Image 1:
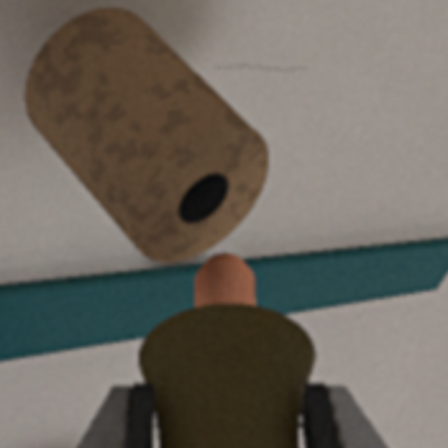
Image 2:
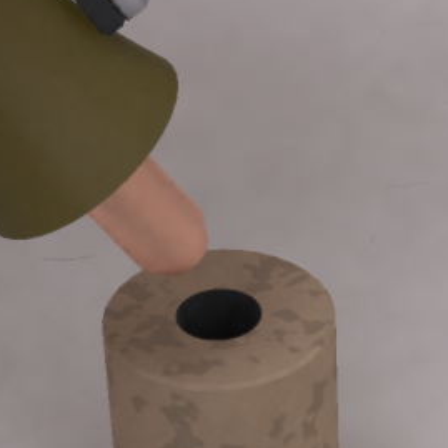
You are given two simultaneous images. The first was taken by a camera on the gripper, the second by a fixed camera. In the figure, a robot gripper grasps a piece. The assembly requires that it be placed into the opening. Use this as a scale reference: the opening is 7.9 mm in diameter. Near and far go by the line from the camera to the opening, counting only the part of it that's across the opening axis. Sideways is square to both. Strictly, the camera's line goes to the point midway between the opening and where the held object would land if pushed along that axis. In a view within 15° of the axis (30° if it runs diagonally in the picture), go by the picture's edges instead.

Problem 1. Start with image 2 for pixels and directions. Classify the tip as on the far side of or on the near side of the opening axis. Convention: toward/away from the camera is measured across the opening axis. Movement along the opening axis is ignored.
Near side

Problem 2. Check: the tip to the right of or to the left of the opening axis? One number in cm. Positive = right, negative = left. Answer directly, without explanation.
-0.3

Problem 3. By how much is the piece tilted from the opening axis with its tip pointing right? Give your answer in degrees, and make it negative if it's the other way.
34

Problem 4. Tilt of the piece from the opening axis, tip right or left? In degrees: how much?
34° right

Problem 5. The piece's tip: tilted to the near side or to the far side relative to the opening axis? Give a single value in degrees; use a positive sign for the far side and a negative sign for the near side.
2

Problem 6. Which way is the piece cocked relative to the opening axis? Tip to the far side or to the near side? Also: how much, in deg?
2° to the far side
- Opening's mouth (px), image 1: (203, 198)
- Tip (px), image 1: (224, 266)
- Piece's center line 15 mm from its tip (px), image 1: (226, 362)
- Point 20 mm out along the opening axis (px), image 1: (298, 300)
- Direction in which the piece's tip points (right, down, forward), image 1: [0.00, -0.82, 0.57]
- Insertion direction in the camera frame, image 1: [-0.56, -0.70, 0.45]
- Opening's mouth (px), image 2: (218, 314)
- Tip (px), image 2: (185, 254)
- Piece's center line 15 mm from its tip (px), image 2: (79, 143)
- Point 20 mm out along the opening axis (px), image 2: (208, 129)
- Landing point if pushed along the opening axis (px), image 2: (190, 335)
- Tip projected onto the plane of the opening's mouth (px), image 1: (184, 222)

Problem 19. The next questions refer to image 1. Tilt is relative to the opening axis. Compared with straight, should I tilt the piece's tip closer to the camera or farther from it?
Closer to the camera.

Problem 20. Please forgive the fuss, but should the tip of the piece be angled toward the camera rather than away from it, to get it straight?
Yes

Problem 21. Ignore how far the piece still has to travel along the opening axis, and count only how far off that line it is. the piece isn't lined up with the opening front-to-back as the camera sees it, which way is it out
back, away from the camera

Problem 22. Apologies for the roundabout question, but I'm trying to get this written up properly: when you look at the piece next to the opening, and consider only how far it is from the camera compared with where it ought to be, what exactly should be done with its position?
Move it closer to the camera
